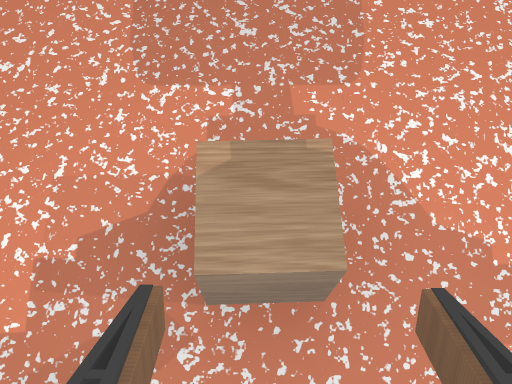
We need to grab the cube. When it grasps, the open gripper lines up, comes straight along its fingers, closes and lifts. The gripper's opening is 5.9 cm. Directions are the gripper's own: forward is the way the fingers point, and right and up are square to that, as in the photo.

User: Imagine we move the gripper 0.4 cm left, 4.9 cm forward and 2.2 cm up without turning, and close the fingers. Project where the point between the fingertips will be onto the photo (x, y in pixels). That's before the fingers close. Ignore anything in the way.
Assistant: [270, 158]

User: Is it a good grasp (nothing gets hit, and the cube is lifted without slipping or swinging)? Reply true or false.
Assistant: true

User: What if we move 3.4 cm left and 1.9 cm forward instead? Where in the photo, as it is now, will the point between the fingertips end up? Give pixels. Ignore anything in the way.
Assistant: [159, 266]

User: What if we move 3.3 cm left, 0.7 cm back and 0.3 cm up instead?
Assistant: [143, 312]

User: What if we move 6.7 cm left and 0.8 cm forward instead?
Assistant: [18, 285]

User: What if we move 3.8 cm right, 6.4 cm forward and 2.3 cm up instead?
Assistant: [389, 144]

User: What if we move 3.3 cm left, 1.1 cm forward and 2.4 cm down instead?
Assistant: [162, 357]

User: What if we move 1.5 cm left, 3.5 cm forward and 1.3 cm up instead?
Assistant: [234, 202]

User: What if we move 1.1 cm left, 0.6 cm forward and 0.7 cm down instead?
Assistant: [245, 315]
